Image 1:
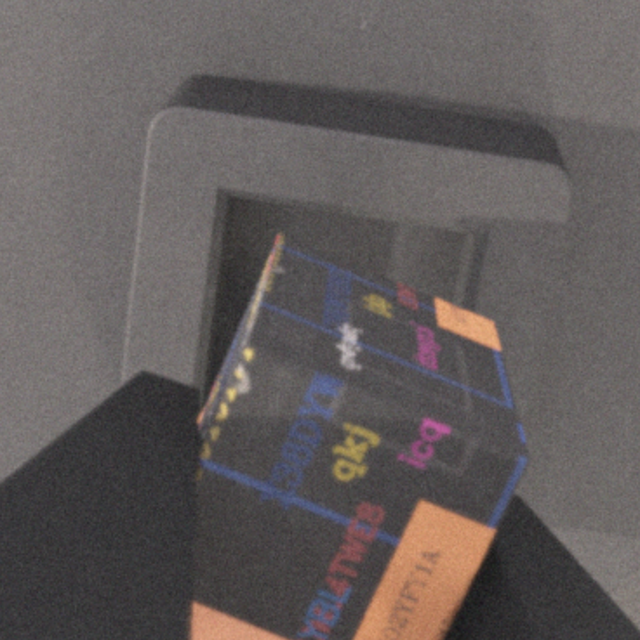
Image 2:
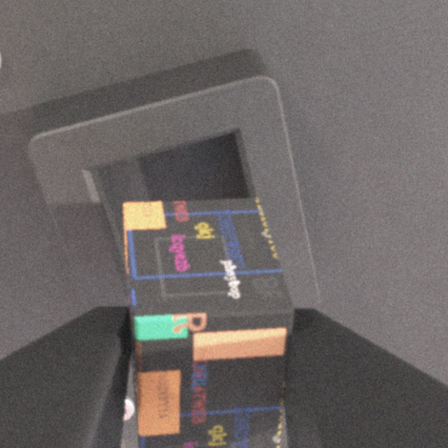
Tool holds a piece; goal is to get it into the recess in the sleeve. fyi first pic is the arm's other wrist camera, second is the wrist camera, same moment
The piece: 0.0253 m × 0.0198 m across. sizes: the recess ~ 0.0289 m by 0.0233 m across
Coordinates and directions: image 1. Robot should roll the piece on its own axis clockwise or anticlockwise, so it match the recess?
anticlockwise
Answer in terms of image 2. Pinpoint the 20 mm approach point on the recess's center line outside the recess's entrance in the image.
(198, 298)
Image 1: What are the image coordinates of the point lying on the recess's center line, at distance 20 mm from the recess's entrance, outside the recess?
(314, 469)
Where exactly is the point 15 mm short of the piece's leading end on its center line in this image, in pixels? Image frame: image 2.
(201, 330)
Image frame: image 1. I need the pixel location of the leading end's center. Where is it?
(329, 403)
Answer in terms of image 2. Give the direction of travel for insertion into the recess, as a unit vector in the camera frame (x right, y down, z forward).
[-0.15, -0.56, 0.82]
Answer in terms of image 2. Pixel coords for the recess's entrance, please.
(185, 233)
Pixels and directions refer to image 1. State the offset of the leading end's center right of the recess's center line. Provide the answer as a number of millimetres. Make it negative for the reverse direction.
0.5
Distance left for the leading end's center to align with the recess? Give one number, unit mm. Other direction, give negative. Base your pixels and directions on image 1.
0.5
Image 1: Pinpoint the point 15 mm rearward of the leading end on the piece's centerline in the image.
(321, 482)
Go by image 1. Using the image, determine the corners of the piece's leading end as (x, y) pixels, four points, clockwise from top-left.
(282, 237), (486, 322), (373, 562), (177, 481)
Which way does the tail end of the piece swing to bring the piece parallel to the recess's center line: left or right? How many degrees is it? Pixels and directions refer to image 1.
0.7 degrees left
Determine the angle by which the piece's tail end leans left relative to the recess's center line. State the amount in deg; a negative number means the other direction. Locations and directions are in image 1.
-0.7
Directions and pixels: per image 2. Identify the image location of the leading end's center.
(190, 270)
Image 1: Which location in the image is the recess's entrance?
(329, 359)
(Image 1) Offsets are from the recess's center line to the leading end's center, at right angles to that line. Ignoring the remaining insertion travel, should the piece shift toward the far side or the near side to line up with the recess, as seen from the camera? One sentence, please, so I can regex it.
It should shift toward the far side.
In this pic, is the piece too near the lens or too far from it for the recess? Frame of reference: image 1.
Too near
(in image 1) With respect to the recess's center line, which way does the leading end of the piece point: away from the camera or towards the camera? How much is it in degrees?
4.8 degrees away
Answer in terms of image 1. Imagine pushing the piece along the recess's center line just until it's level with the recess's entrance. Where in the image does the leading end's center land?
(335, 352)
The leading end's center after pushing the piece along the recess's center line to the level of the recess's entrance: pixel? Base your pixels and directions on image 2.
(184, 238)
